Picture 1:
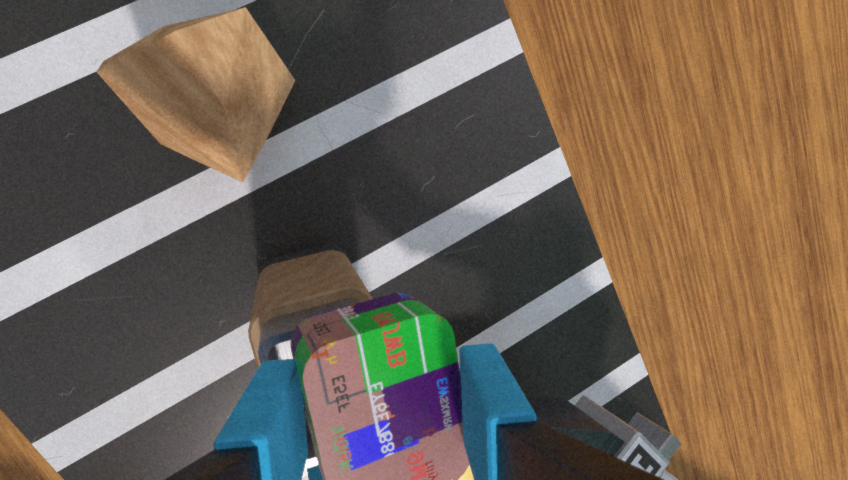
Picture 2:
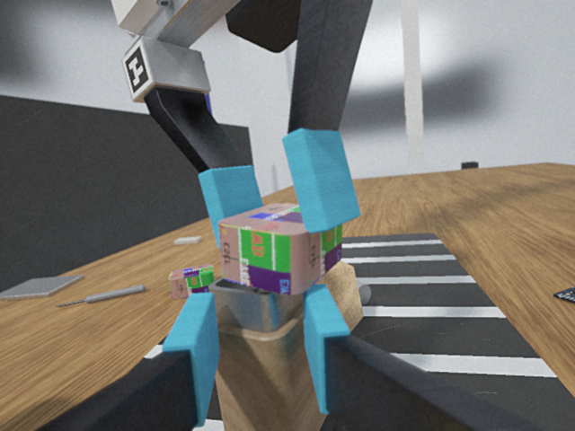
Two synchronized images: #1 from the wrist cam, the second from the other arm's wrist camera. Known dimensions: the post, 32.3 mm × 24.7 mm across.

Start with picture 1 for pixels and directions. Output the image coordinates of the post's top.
[330, 391]
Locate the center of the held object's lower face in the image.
[369, 381]
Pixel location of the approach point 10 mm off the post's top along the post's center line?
[335, 415]
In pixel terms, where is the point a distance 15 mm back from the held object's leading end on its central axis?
[391, 414]
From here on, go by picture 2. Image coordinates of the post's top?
[263, 272]
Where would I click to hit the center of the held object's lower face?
[285, 265]
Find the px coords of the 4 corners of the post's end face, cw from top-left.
[203, 287], [259, 255], [315, 258], [268, 296]
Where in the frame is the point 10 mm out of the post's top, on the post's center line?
[259, 244]
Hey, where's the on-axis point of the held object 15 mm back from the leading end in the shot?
[284, 221]
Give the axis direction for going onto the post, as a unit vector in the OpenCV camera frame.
[0.11, 0.98, 0.18]
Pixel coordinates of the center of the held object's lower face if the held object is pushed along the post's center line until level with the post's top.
[286, 273]
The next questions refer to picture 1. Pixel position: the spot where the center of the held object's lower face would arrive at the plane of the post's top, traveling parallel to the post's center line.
[367, 376]
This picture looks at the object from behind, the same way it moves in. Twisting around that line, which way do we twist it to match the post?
Counterclockwise.
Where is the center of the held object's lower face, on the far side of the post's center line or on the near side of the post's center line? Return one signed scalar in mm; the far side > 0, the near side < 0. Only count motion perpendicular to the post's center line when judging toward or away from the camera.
-1
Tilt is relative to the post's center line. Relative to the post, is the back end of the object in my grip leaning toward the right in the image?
Yes
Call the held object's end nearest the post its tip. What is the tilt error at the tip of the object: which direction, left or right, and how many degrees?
Left, 6°
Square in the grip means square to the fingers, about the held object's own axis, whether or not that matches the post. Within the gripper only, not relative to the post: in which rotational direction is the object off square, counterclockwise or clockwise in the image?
Counterclockwise
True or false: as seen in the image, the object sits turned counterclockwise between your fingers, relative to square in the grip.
True
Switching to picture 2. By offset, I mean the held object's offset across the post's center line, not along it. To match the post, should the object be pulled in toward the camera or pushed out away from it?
Pushed out
